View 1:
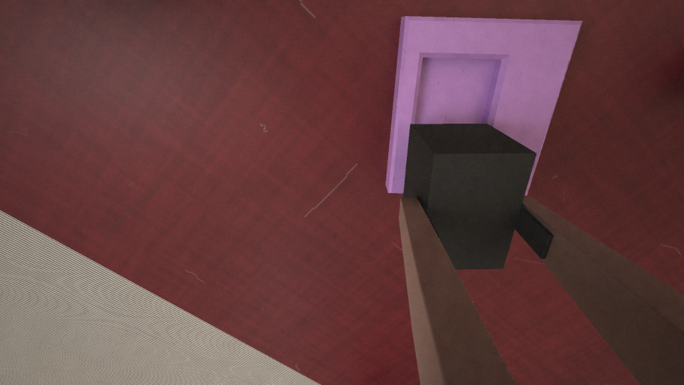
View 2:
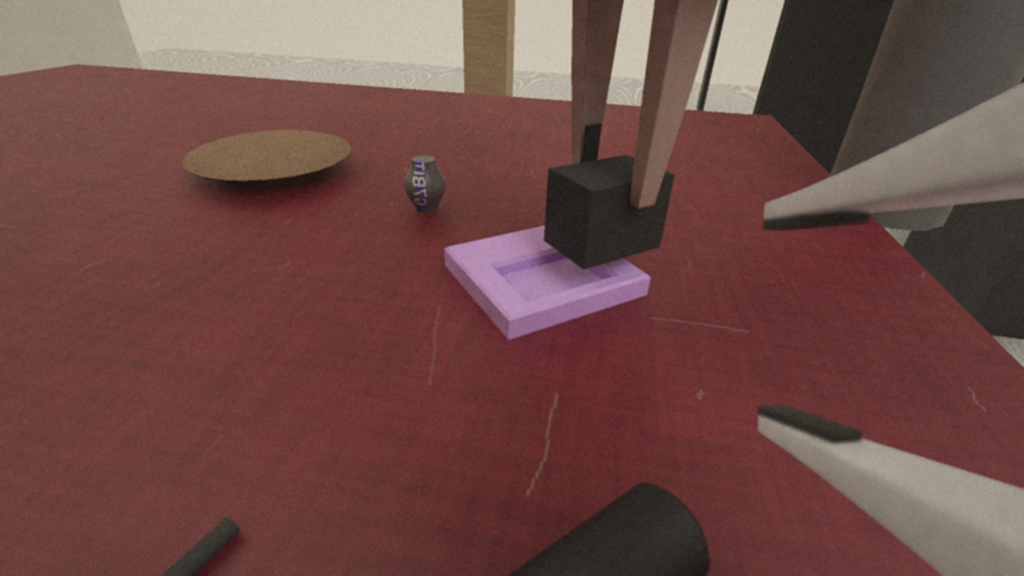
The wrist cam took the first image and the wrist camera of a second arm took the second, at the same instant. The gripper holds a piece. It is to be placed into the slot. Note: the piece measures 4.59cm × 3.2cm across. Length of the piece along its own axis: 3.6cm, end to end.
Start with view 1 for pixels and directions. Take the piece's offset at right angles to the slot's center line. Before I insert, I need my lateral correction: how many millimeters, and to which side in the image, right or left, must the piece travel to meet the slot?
5.3 mm, right
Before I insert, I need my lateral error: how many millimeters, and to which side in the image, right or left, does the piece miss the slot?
5.3 mm, left
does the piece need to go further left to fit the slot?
no
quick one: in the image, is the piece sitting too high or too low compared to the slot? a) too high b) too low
b
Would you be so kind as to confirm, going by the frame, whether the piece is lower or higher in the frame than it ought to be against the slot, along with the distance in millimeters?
Lower, 23.6 mm
